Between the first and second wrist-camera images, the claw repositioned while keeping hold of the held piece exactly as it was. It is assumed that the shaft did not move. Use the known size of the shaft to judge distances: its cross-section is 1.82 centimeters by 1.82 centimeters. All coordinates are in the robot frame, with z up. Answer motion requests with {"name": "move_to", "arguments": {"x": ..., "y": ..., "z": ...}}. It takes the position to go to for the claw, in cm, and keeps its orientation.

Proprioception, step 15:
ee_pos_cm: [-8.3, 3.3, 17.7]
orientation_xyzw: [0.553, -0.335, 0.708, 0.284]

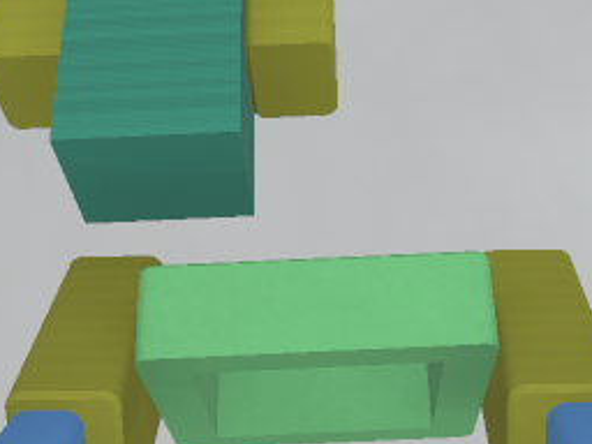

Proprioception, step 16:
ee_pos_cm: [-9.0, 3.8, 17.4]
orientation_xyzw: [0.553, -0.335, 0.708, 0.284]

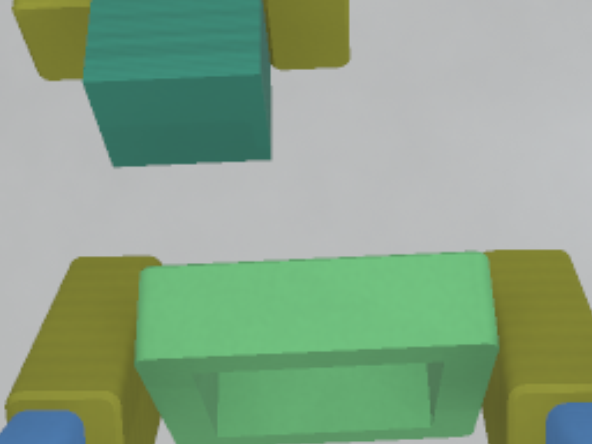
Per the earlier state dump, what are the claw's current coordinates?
[-9.0, 3.8, 17.4]
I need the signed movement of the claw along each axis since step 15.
[-0.7, 0.5, -0.3]
